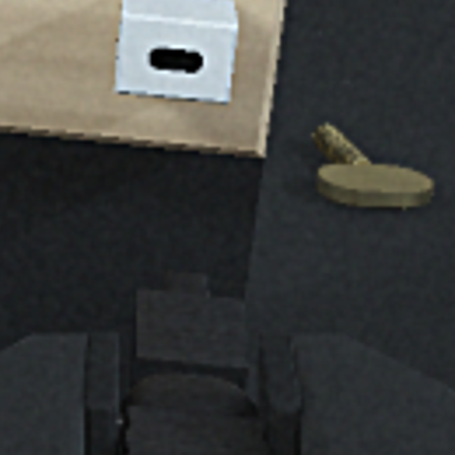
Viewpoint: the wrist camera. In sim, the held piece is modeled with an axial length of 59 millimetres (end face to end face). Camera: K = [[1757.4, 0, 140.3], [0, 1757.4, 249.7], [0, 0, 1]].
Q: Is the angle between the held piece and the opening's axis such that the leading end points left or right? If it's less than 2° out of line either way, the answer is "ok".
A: ok
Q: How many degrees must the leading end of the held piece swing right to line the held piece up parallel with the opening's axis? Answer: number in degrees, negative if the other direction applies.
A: -1
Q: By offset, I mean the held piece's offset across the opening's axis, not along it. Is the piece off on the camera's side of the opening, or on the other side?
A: the other side
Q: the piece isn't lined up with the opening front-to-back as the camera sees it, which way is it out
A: back, away from the camera
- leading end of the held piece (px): (185, 277)
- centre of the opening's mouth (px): (175, 60)
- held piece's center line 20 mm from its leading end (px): (187, 365)
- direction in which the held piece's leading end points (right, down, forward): [0.01, -0.36, 0.93]
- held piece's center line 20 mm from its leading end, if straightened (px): (190, 365)
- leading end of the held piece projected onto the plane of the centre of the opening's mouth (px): (183, 237)
